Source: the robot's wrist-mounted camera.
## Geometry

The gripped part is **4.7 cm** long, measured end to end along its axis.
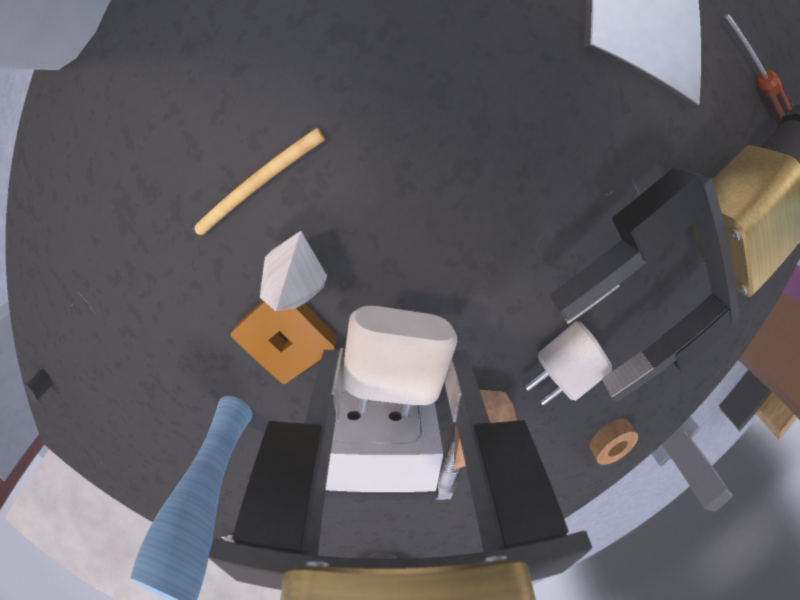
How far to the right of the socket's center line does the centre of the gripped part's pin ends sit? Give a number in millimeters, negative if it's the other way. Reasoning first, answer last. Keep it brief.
Leading end at (384, 413), socket at (374, 416)
Gap along the axis ≈ 4.2 mm
Pushed straight in, it lands at (384, 419)
Its miss has a component of 9.9 px right
Scale that way ≈ 2.21 px/mm
Offset = 9.9 / 2.21 = 4.5 mm
Final answer: 4.5
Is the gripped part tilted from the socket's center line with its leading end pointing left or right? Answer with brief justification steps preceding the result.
Leading end at (384, 413)
30 mm back along its center line: (396, 359)
If it were straight, that would be at (384, 359)
The difference has a component of 11.9 px right
At about 2.56 px/mm, that's 11.9 / 2.56 = 4.6 mm
Its tail end leans asin(4.6 / 30) = 9° that way, so its leading end points left
Final answer: Left
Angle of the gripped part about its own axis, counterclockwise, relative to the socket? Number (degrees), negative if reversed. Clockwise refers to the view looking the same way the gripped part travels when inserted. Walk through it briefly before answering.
Across its leading end, its midline runs from (358, 409) to (410, 415)
Matched to the socket, that would run from (358, 409) to (410, 415)
So it's rolled about 0°
Final answer: 0
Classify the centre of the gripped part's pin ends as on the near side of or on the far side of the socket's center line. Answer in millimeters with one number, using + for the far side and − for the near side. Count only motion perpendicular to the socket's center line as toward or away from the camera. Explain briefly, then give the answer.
Leading end at (384, 413), socket at (374, 416)
Gap along the axis ≈ 4.2 mm
Pushed straight in, it lands at (384, 419)
Its miss has a component of 3.4 px to the near side
Scale that way ≈ 1.56 px/mm
Offset = 3.4 / 1.56 = 2.2 mm
Final answer: -2.2
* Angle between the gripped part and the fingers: 91°
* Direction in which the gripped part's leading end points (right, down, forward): [-0.19, 0.89, 0.42]
